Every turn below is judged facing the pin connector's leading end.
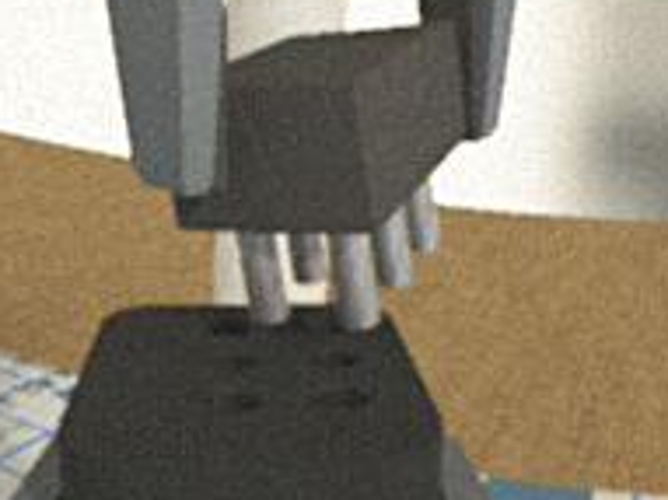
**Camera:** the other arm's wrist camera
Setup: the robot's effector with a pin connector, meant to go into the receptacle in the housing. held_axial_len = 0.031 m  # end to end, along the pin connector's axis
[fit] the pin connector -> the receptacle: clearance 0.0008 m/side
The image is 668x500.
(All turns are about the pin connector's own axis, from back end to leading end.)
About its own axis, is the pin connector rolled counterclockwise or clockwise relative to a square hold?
Clockwise
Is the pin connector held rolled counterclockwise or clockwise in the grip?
Clockwise
